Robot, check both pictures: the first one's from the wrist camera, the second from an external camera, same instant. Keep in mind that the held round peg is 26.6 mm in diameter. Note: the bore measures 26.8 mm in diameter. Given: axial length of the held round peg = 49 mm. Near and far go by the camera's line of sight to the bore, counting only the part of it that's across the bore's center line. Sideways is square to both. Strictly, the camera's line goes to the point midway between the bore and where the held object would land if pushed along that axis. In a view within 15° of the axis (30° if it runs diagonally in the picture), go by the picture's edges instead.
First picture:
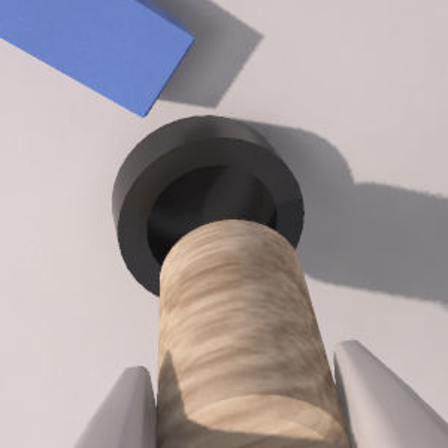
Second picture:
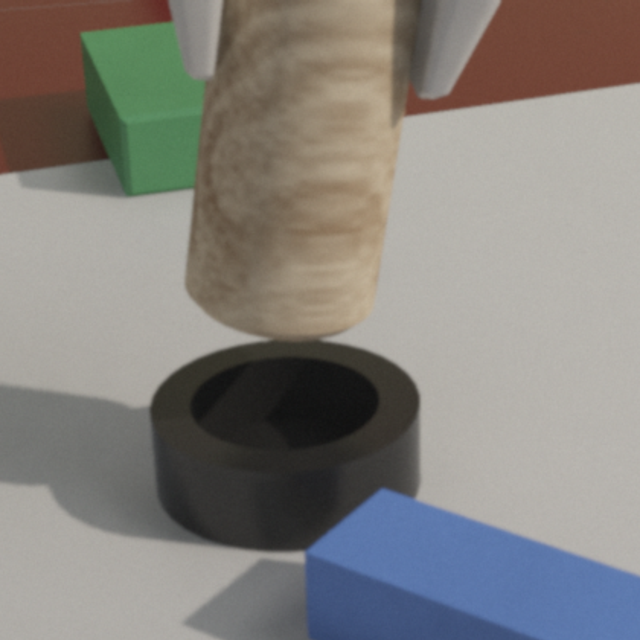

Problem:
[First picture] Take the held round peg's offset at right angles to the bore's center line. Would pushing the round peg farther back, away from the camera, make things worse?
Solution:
Yes
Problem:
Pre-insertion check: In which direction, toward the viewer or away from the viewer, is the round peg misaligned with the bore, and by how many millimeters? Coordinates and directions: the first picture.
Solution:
Away from the viewer, 4 mm
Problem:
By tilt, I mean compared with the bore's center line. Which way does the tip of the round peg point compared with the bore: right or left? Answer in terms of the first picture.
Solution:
Right
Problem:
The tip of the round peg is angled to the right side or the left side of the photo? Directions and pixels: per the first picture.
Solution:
It is angled to the right side.
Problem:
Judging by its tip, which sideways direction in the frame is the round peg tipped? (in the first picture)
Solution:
Right
